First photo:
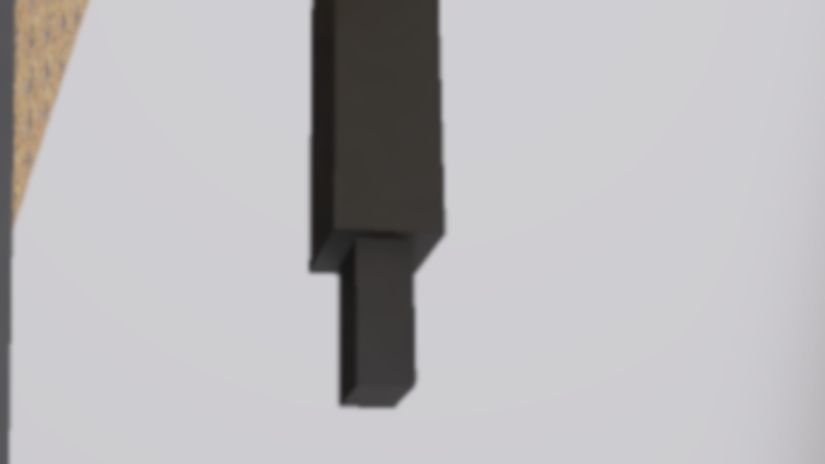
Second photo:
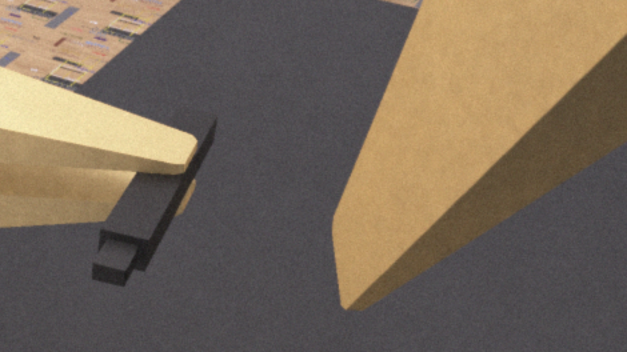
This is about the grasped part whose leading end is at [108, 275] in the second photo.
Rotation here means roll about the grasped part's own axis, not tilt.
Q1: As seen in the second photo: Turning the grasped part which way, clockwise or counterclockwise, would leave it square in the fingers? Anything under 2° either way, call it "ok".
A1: counterclockwise

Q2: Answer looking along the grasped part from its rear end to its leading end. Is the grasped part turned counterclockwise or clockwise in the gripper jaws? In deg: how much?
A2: counterclockwise, 5°

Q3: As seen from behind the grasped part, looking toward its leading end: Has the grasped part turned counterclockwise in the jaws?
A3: yes
